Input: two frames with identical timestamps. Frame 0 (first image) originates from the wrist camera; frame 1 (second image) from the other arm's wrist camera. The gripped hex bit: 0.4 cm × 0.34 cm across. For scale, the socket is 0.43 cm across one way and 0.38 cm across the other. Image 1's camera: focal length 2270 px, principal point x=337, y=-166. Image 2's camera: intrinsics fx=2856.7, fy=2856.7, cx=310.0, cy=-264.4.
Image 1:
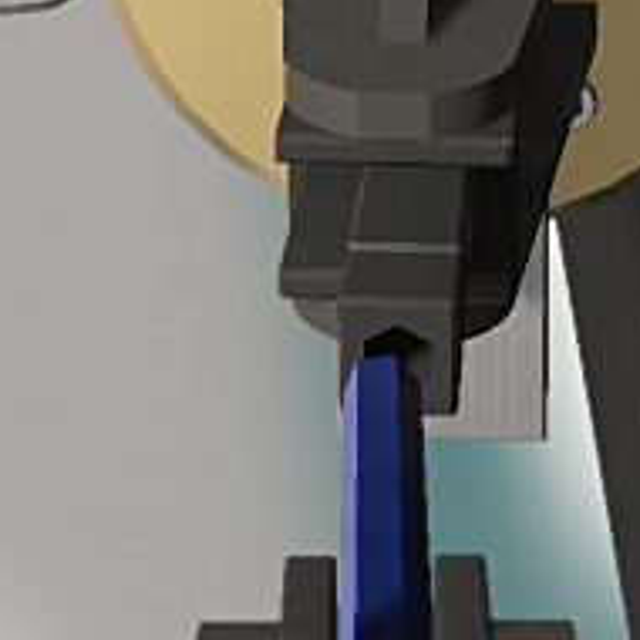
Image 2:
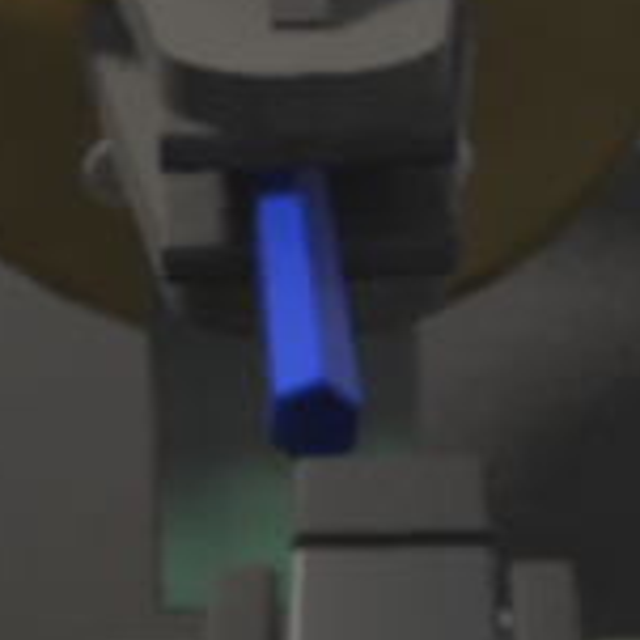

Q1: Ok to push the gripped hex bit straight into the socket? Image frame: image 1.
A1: No. Tilt the gripped hex bit's tail end 4° left and 4° to the far side, pivoting on its leading end. Roll it 21° counterclockwise, as seen from its tail end. Shift the gripped hex bit 1 mm right and 3 mm to the far side. Then push it straight in.
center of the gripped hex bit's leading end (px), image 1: x=382, y=386
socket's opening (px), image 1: x=397, y=360
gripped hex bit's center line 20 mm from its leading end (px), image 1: x=385, y=602
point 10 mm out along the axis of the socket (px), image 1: x=384, y=460
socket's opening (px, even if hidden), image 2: x=392, y=531
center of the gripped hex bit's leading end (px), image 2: x=315, y=425
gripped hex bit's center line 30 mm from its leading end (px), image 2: x=287, y=186
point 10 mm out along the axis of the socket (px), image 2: x=390, y=405
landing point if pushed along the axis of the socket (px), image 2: x=311, y=527
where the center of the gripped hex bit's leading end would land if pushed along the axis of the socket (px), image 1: x=393, y=310
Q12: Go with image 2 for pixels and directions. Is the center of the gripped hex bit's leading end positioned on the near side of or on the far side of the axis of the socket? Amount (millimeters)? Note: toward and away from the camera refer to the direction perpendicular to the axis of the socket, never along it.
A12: 0 mm
